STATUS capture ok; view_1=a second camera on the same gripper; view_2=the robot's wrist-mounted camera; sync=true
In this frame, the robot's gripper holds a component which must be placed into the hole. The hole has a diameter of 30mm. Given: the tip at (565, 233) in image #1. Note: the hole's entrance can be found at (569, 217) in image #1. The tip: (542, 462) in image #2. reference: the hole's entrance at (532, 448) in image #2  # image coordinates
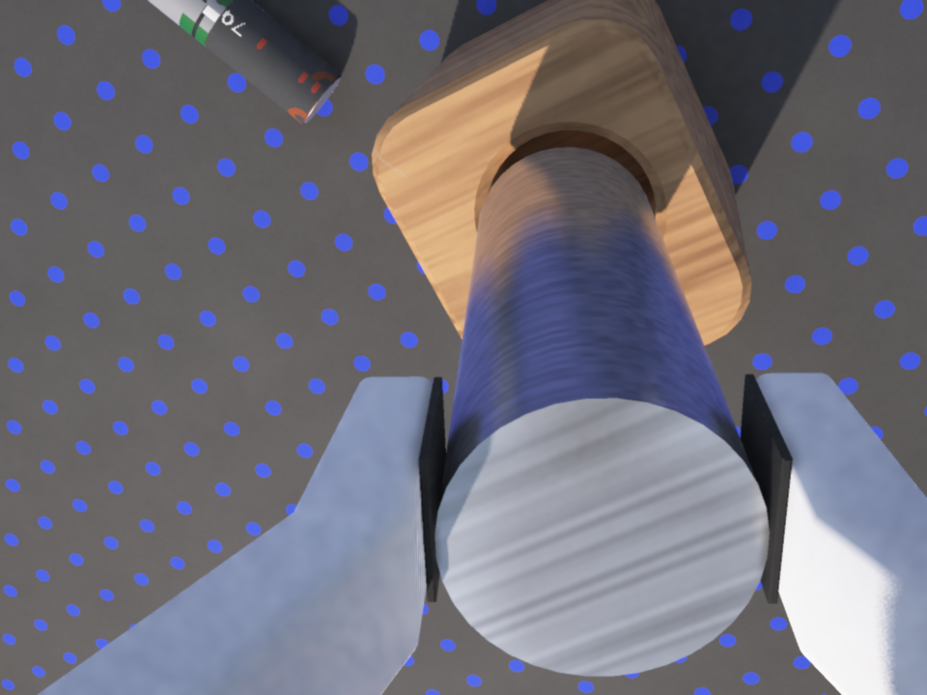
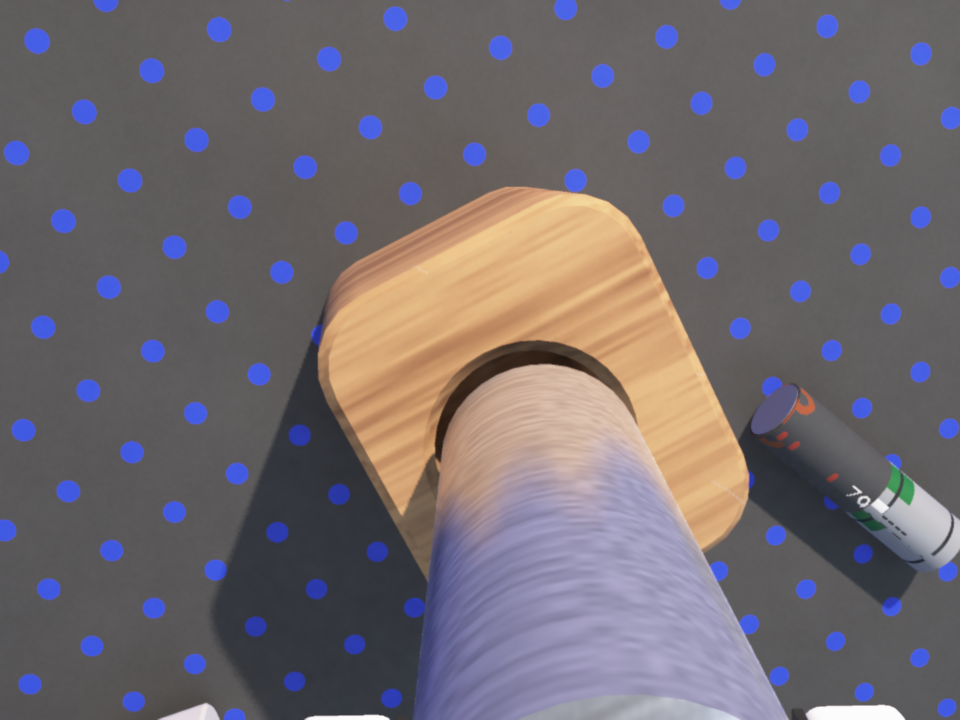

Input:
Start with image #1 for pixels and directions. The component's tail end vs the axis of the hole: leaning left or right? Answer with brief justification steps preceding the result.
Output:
Tip at (565, 233)
50 mm back along its center line: (579, 357)
If it were straight, that would be at (531, 370)
The difference has a component of 43.0 px right
At about 8.02 px/mm, that's 43.0 / 8.02 = 5.4 mm
Its tail end leans asin(5.4 / 50) = 6° that way, so its tip points left
Answer: right
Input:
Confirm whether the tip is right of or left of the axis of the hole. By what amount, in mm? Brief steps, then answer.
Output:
Tip at (565, 233), hole at (569, 217)
Gap along the axis ≈ 8.3 mm
Pushed straight in, it lands at (569, 217)
Its miss has a component of 0.2 px right
Scale that way ≈ 5.72 px/mm
Offset = 0.2 / 5.72 = 0.0 mm
Answer: 0.0 mm
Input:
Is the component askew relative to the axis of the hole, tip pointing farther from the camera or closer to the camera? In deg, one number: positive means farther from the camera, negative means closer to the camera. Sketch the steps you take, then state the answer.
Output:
If it were straight, the component would be seen about 21° from end-on
It's seen about 18° from end-on
Its tail end leans 21 - 18 = 3° closer to the camera, so its tip points farther from the camera
Answer: 3
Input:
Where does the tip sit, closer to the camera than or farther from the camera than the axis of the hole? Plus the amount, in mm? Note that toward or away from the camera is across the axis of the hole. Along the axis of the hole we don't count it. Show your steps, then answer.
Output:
Image #1: tip at (565, 233), hole at (569, 217)
Image #2: tip at (542, 462), hole at (532, 448)
Let g be the gap along the axis, d the offset away from image #1's camera, and s the offset to the right in image #1
s ≈ 0.0 mm
In image #1 it looks 2.9 mm out along the axis: 0.34 g + 0.94 d = 2.9
In image #2 it looks 2.5 mm out along the axis: 0.31 g - 0.68 d - 0.66 s = 2.5
Solving: g = 8.3 mm, d = 0.1 mm
Answer: farther, 0.1 mm
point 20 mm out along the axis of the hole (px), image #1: (558, 258)
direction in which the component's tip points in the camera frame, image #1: [0.06, -0.41, 0.91]
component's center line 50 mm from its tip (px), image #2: (570, 617)
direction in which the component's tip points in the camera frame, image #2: [0.00, -0.22, 0.98]
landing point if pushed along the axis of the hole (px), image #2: (532, 447)
